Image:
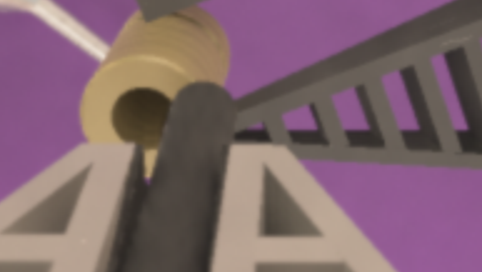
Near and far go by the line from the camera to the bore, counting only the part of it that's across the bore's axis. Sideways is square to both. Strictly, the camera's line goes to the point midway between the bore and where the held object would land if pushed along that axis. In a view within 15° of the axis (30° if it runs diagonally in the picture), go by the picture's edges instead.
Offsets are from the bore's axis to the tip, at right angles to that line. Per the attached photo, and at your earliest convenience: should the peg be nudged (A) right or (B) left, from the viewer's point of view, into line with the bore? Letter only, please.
B
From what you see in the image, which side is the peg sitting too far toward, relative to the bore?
The right
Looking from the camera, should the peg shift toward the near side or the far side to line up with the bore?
Far side
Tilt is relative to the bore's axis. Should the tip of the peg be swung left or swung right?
It should be swung right.
